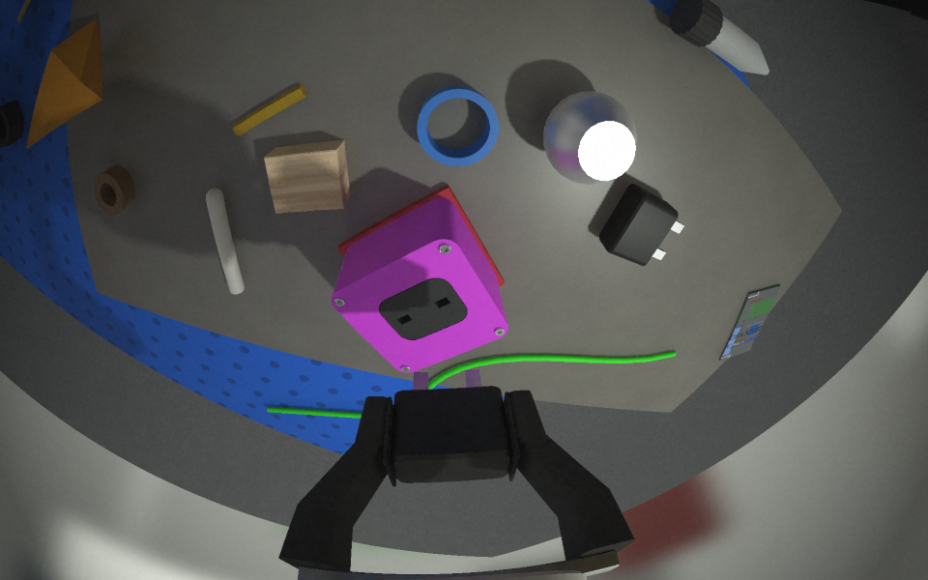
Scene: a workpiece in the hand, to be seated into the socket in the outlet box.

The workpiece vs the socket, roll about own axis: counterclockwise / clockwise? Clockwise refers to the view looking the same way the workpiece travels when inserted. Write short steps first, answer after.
Across its tip, its midline runs from (414, 374) to (478, 371)
Matched to the socket, that would run from (419, 384) to (475, 361)
So it's rolled about 28° clockwise
Answer: clockwise
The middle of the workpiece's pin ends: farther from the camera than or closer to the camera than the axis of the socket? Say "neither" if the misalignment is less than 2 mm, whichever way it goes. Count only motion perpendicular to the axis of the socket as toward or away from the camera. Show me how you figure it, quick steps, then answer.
Tip at (446, 373), socket at (423, 311)
Gap along the axis ≈ 35.4 mm
Pushed straight in, it lands at (443, 317)
Its miss has a component of 6.8 px farther from the camera
Scale that way ≈ 1.48 px/mm
Offset = 6.8 / 1.48 = 4.6 mm
Answer: farther
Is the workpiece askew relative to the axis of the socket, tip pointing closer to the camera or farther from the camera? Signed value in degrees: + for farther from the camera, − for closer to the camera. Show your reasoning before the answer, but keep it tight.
If it were straight, the workpiece would be seen about 52° from end-on
It's seen about 47° from end-on
Its rear end leans 52 - 47 = 5° closer to the camera, so its tip points farther from the camera
Answer: 5
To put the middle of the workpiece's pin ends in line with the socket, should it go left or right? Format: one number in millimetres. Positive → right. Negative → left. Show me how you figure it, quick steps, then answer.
Tip at (446, 373), socket at (423, 311)
Gap along the axis ≈ 35.4 mm
Pushed straight in, it lands at (443, 317)
Its miss has a component of 20.5 px right
Scale that way ≈ 2.0 px/mm
Offset = 20.5 / 2.0 = 10.2 mm
Answer: -10.2
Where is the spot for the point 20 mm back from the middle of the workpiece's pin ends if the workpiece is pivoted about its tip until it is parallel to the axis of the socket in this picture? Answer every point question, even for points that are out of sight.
(448, 412)
